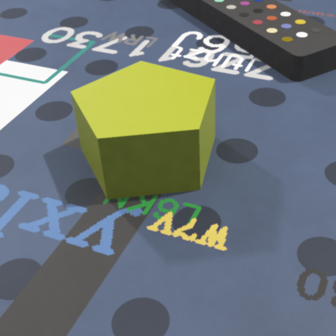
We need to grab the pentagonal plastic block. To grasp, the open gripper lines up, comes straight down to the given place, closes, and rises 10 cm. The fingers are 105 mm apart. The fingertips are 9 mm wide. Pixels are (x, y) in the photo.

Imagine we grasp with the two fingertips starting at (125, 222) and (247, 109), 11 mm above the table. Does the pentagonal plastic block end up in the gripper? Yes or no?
No
